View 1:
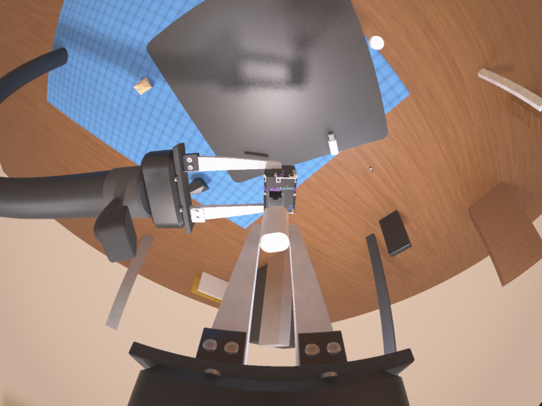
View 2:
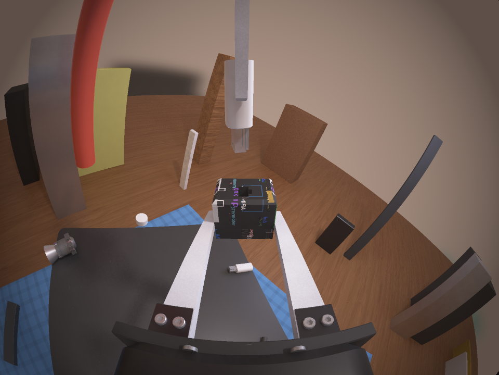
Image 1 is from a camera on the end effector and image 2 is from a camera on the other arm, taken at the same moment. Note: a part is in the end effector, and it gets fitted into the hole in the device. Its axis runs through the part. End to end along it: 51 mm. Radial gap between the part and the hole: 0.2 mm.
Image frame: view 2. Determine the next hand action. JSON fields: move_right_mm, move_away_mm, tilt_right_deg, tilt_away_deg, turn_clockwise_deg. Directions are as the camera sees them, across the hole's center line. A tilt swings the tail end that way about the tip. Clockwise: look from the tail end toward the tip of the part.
{"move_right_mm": 2.9, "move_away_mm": -0.7, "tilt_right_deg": 0, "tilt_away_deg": 1, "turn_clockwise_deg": 13}
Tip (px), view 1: (276, 205)
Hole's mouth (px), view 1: (275, 194)
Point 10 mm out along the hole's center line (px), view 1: (275, 198)
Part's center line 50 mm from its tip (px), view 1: (274, 241)
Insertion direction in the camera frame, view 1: [0.04, -0.43, 0.90]
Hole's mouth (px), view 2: (243, 191)
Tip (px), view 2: (238, 149)
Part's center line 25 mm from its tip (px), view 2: (238, 107)
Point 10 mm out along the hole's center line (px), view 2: (243, 178)
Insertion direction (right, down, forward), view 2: [-0.01, 0.85, 0.53]
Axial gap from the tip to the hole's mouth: 30 mm
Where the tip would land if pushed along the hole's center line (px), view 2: (239, 190)
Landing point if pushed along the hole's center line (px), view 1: (276, 191)

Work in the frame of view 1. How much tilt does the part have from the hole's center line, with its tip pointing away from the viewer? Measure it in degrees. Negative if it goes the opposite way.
0
